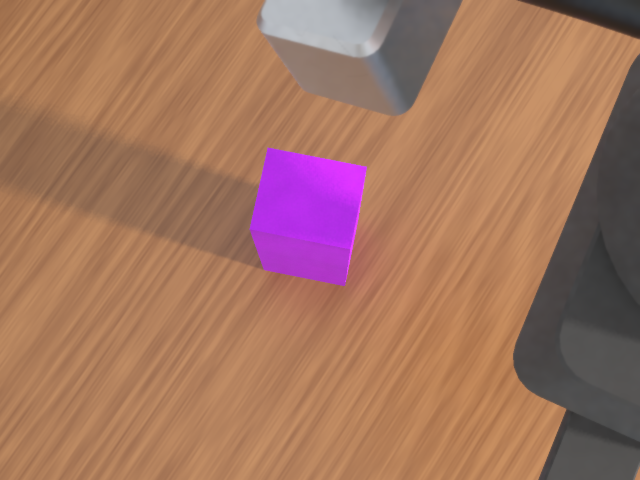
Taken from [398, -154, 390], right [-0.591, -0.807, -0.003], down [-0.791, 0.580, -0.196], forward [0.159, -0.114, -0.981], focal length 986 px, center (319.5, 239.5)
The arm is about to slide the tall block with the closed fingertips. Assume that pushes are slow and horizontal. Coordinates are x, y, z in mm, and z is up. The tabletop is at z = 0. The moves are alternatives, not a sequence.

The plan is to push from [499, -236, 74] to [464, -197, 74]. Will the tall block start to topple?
Yes.

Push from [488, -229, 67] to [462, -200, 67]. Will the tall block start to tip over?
Yes.
